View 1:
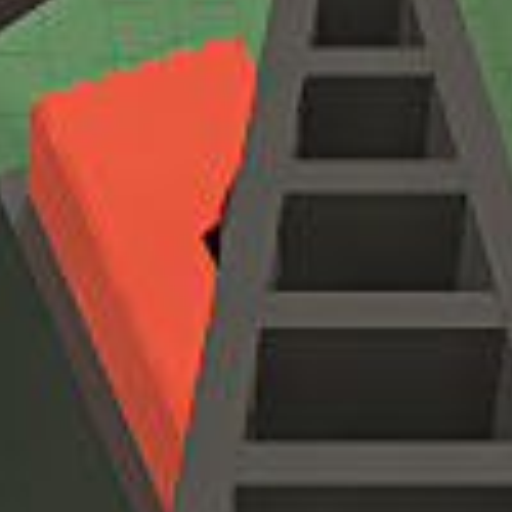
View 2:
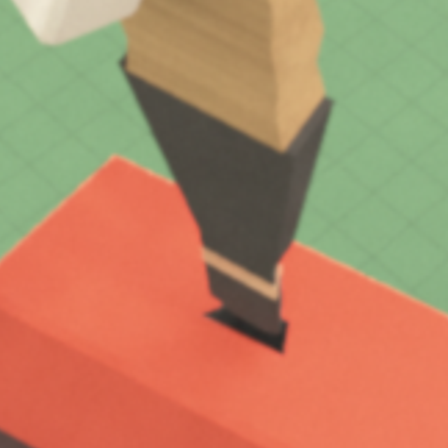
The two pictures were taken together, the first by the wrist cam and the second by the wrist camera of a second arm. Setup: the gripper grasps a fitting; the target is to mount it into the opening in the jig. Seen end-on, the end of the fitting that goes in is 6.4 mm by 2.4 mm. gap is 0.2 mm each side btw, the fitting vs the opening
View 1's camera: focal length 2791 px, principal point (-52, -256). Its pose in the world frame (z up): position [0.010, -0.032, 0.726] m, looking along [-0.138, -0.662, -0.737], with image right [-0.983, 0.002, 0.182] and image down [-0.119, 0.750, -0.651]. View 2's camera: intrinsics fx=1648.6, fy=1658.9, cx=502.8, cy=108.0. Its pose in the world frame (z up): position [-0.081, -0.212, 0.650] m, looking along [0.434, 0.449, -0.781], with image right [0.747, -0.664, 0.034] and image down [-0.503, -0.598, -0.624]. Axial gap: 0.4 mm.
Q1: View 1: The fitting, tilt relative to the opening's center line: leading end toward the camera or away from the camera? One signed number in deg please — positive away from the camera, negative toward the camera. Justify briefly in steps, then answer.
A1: If it were straight, the fitting would be seen about 28° from end-on
It's seen about 43° from end-on
Its back end leans 43 - 28 = 15° away from the camera, so its leading end points toward the camera
Answer: -15
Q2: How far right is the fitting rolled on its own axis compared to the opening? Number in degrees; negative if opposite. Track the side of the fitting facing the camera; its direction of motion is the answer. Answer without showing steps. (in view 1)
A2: 1
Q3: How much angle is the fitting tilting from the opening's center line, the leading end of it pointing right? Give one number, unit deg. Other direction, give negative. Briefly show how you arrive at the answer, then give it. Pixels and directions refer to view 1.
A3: Leading end at (229, 251)
10 mm back along its center line: (267, 172)
If it were straight, that would be at (239, 191)
The difference has a component of 23.9 px right
At about 12.9 px/mm, that's 23.9 / 12.9 = 1.9 mm
Its back end leans asin(1.9 / 10) = 11° that way, so its leading end points left
Answer: -11
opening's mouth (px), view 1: (230, 253)
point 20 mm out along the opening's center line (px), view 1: (251, 129)
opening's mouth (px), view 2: (253, 322)
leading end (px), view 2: (254, 318)
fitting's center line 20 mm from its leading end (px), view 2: (240, 198)
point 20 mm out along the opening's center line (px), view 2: (261, 135)
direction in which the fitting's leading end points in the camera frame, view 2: [-0.08, 0.52, 0.85]
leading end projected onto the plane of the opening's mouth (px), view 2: (254, 322)
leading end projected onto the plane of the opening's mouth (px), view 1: (229, 253)
